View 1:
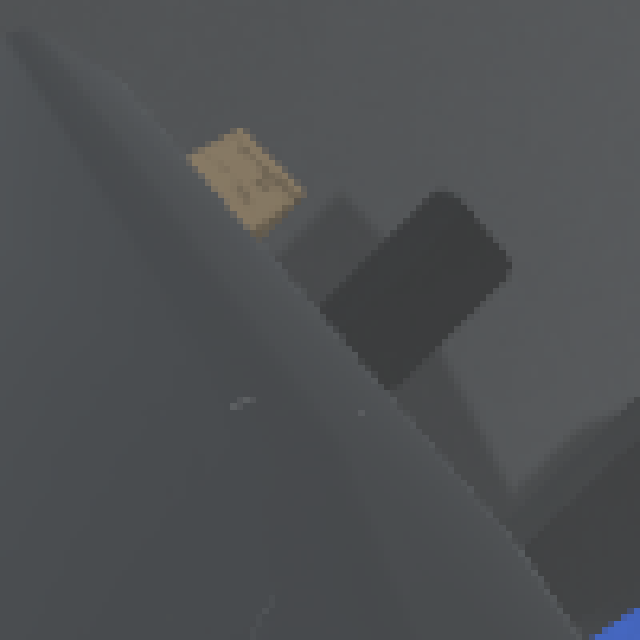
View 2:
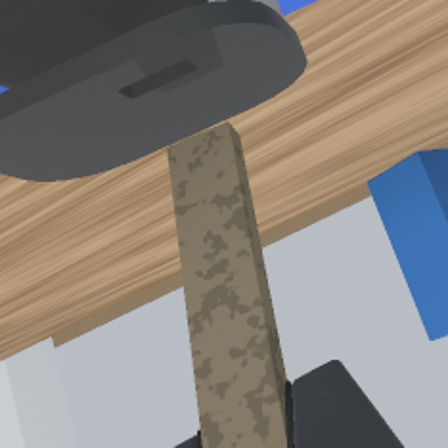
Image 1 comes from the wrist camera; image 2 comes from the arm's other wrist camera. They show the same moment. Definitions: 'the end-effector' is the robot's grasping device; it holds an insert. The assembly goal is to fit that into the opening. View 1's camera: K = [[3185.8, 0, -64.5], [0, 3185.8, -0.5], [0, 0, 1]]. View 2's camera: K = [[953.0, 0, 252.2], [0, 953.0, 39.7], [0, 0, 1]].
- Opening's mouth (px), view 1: (393, 311)
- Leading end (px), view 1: (196, 239)
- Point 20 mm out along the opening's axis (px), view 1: (206, 255)
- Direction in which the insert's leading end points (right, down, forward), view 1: [0.31, -0.07, 0.95]
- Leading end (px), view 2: (203, 141)
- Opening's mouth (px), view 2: (158, 79)
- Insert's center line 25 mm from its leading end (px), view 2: (222, 263)
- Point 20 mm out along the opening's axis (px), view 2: (192, 185)
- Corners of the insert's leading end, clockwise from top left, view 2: (166, 147), (228, 120), (240, 135), (179, 161)
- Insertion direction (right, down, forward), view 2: [-0.32, -0.87, 0.37]
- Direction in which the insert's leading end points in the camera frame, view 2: [-0.16, -0.68, 0.71]
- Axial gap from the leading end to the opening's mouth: 1.2 cm
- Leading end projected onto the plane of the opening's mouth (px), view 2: (183, 80)
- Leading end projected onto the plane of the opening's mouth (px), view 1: (305, 273)
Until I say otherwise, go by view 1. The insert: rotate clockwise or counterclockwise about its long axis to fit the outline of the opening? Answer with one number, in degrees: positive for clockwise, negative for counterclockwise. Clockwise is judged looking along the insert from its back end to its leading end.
0
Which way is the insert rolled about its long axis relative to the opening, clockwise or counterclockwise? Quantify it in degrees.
0 degrees
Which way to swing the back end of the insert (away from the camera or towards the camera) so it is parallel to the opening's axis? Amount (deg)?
21 degrees away
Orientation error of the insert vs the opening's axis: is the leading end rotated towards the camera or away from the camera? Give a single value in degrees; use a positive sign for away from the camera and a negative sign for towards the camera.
21
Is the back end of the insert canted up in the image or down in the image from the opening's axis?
Down
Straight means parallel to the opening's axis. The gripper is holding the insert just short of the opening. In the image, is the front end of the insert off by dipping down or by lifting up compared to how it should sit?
up
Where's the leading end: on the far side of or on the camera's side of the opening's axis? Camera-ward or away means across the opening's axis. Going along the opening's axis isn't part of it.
Far side
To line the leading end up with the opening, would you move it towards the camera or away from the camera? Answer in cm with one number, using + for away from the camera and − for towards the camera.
-0.6
